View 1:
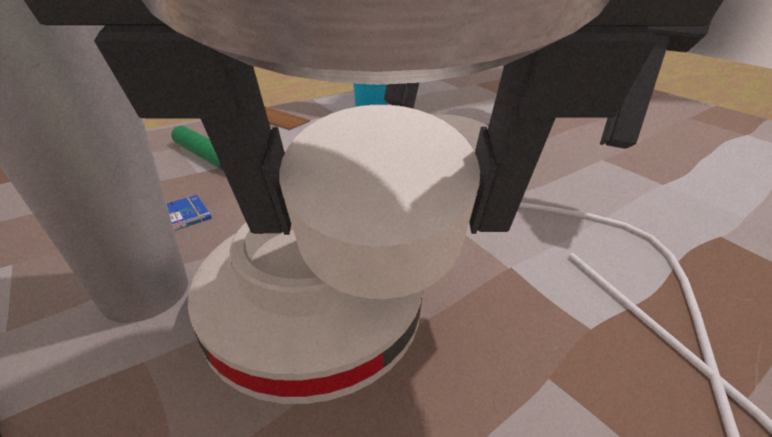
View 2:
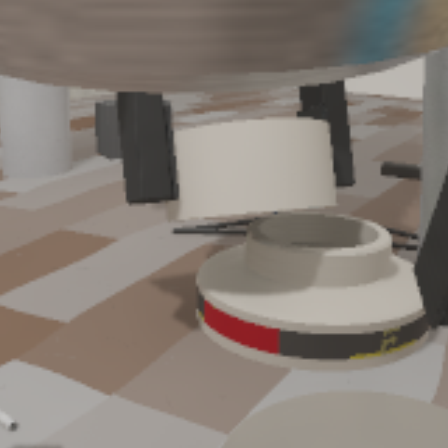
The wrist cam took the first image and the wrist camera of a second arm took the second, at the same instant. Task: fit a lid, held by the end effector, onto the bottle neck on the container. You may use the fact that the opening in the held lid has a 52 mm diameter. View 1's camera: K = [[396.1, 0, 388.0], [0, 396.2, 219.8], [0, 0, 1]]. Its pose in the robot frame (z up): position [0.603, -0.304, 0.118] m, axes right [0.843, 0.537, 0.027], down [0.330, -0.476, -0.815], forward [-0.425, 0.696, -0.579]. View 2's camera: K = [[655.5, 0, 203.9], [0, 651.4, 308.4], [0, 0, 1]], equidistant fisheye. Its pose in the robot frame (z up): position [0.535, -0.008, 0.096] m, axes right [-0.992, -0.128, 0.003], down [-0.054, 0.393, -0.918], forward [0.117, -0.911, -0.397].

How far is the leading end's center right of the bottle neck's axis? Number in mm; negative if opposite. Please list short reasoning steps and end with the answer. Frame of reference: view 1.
Leading end at x=380, y=224, bottle neck at x=306, y=236
Gap along the axis ≈ 7.8 mm
Pushed straight on, it lands at x=380, y=242
Its miss has a component of 73.6 px right
Scale that way ≈ 2.92 px/mm
Offset = 73.6 / 2.92 = 25.2 mm
Answer: 25.2

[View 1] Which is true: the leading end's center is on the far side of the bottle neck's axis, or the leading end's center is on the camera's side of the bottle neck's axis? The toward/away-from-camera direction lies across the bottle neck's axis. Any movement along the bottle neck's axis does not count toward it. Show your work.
View 1: leading end at x=380, y=224, bottle neck at x=306, y=236
View 2: leading end at x=252, y=213, bottle neck at x=319, y=229
Let g be the gap along the axis, d the offset away from view 1's camera, and s the offset to the right in view 1
s ≈ 25.2 mm
In view 1 it looks 1.3 mm out along the axis: 0.8 g + 0.6 d - 0.07 s = 1.3
In view 2 it looks 3.9 mm out along the axis: 0.96 g - 0.2 d - 0.19 s = 3.9
Solving: g = 7.9 mm, d = -5.4 mm
Answer: Camera's side

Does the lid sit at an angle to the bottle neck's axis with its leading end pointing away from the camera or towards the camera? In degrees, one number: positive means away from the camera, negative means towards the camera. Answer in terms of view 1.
16

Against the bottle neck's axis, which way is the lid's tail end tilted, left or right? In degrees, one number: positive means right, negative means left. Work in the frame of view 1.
-3
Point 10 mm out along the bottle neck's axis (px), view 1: x=303, y=213
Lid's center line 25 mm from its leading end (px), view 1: x=380, y=169
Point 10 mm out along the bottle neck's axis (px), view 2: x=321, y=201
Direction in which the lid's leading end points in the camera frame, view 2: [0.10, 0.98, 0.14]
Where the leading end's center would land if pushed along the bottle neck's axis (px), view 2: x=251, y=236
